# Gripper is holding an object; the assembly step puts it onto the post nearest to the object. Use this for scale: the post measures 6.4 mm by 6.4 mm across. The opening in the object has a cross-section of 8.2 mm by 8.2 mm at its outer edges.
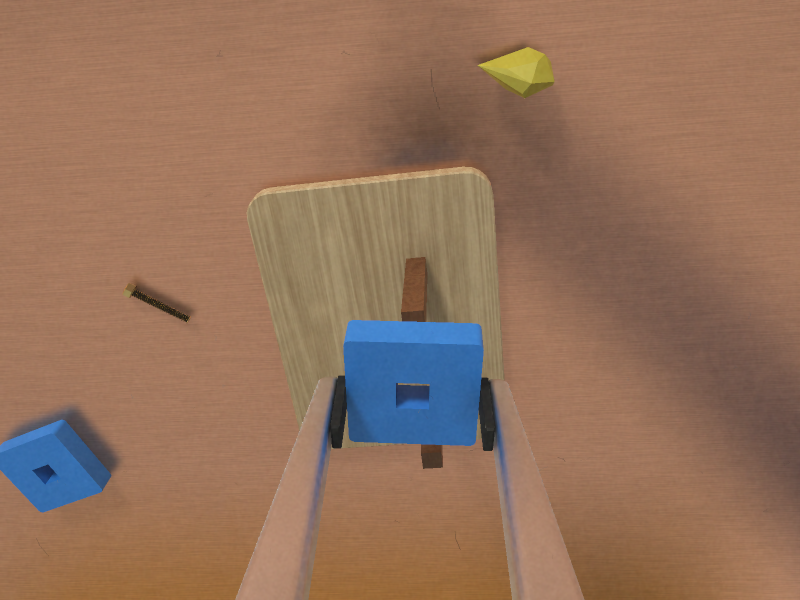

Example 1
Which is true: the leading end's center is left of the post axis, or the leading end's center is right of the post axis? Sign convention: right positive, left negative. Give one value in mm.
1
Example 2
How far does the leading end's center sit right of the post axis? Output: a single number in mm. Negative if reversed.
1
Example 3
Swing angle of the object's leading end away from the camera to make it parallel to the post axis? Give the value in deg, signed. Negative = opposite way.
5.5
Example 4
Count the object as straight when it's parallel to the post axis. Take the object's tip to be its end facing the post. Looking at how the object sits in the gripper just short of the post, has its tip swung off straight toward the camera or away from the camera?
Its tip has swung 5.5° toward the camera.
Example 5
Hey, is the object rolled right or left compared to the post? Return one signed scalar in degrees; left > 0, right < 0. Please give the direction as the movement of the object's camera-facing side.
-7.3
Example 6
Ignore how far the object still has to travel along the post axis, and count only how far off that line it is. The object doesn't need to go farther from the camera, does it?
No, it doesn't.
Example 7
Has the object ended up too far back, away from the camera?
Yes
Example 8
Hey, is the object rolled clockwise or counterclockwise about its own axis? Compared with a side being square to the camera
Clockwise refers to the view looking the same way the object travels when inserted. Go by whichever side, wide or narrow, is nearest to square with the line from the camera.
counterclockwise
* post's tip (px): (413, 321)
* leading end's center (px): (413, 373)
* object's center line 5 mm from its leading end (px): (413, 385)
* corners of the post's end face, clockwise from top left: (400, 312), (423, 310), (426, 329), (403, 331)
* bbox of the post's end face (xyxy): [400, 310, 426, 331]
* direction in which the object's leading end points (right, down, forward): [0.05, -0.56, 0.83]
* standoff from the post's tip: 19 mm
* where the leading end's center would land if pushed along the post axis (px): (415, 334)
